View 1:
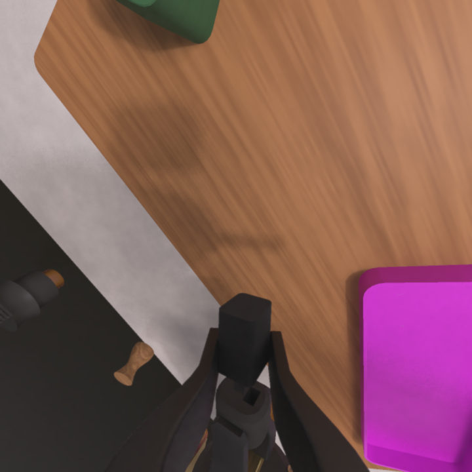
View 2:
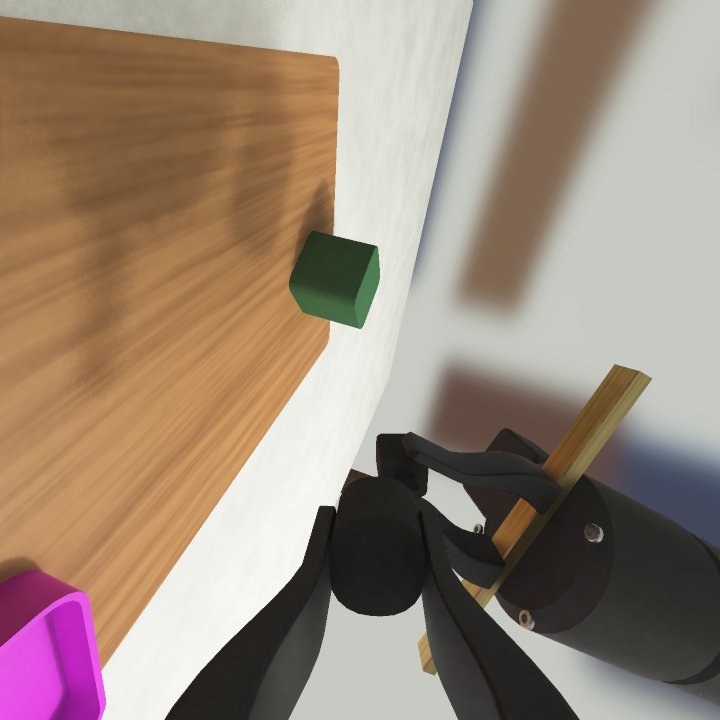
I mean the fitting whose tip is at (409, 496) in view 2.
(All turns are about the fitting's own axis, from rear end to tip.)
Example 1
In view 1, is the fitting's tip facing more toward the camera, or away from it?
away

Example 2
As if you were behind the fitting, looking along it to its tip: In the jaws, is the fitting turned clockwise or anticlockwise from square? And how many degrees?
28 degrees clockwise

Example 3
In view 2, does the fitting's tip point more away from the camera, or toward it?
toward
